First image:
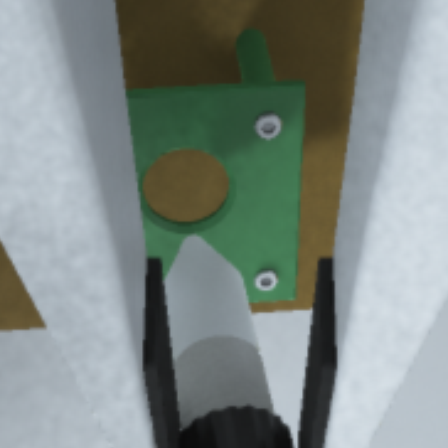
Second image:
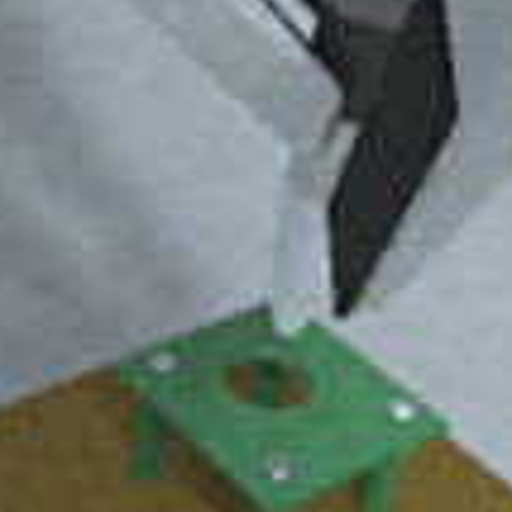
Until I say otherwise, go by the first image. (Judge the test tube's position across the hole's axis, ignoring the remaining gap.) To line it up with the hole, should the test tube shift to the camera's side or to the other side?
the camera's side
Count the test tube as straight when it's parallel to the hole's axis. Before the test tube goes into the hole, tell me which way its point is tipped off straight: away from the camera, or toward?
Toward
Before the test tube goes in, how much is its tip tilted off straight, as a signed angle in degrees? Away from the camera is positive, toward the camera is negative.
-2°
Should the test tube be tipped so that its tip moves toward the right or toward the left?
Its tip should move toward the right.
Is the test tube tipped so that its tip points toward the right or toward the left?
Its tip points toward the left.
